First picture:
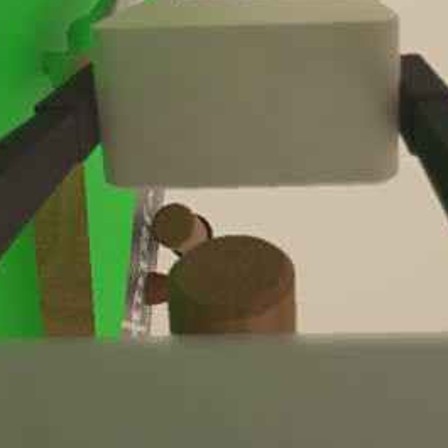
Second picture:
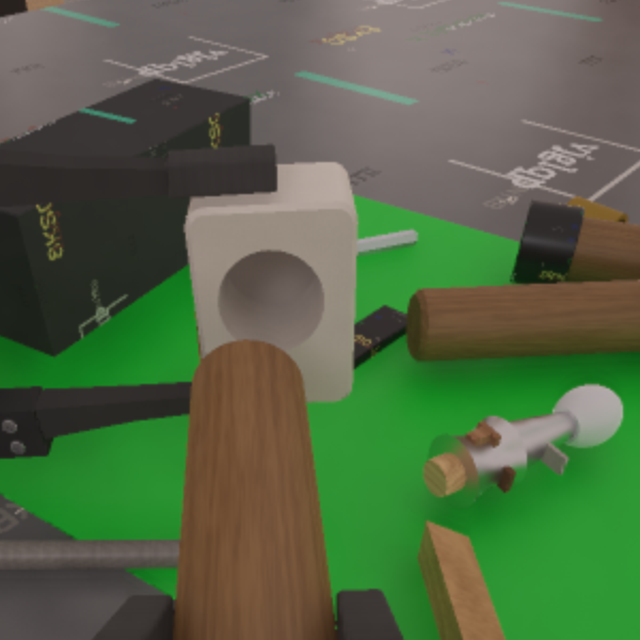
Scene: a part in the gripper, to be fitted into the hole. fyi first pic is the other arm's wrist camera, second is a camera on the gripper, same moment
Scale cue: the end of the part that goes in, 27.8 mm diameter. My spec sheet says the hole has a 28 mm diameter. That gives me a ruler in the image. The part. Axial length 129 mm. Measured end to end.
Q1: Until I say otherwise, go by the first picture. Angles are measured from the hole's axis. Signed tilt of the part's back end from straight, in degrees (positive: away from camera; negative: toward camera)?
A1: +3°
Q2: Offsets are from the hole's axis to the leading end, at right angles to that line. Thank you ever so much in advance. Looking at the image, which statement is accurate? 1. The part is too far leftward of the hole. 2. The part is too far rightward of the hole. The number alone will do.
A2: 1
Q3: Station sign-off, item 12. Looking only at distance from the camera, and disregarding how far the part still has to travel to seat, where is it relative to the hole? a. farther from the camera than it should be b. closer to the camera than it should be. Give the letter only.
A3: b
